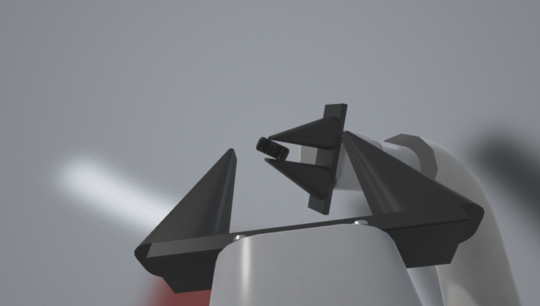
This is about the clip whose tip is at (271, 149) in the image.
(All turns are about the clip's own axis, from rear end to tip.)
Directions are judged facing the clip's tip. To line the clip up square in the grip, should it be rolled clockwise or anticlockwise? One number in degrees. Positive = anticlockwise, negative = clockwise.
15
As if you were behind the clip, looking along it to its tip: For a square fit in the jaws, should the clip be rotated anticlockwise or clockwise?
Clockwise
